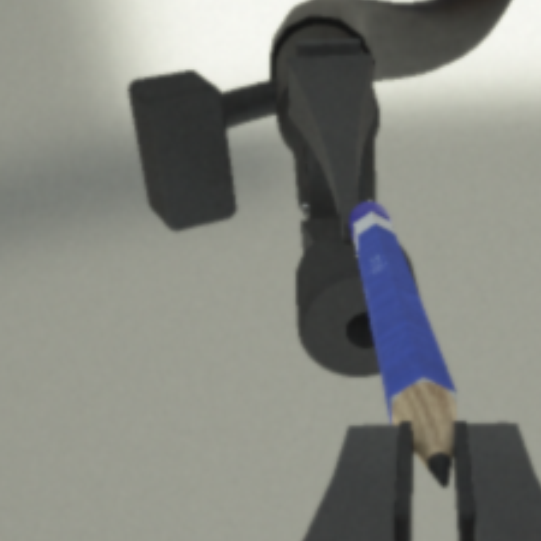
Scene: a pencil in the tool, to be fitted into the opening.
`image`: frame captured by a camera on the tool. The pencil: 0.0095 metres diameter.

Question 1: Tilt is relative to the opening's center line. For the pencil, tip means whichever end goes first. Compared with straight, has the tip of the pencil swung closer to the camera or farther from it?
farther
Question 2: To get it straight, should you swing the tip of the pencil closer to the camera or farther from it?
closer
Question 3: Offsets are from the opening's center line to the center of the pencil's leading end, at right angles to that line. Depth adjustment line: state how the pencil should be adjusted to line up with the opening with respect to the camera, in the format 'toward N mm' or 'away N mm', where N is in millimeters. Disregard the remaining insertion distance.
away 33.8 mm
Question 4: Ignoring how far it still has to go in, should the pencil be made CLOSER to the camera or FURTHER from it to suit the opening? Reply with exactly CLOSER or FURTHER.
FURTHER
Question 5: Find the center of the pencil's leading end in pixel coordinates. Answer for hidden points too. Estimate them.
[369, 220]
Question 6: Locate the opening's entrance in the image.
[367, 330]
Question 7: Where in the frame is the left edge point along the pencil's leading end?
[353, 223]
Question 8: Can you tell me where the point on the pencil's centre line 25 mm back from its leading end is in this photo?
[375, 243]
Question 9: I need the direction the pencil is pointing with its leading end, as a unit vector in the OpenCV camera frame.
[-0.11, -0.37, 0.92]
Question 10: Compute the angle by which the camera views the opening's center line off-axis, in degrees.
32
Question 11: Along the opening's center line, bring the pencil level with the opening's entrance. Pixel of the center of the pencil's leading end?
[367, 209]
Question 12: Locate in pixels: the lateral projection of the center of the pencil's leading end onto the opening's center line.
[369, 342]
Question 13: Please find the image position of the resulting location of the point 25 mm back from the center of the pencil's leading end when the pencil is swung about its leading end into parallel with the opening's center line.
[379, 270]
